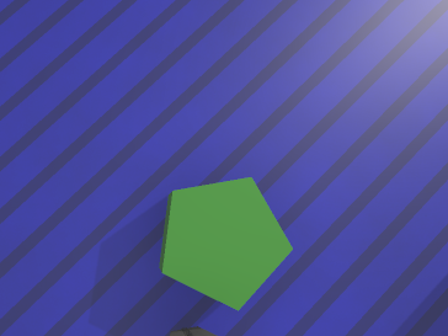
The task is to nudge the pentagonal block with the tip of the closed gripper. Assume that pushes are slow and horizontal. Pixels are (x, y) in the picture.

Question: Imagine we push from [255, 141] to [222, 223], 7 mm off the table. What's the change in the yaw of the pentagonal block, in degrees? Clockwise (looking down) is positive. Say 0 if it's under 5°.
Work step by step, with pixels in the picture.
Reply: In the picture, it goes mostly down.
The center of mass is at [218, 238].
The push's line passes through the center of mass.
Pushing down, through the center of mass, slides it with almost no turn.
Answer: 0
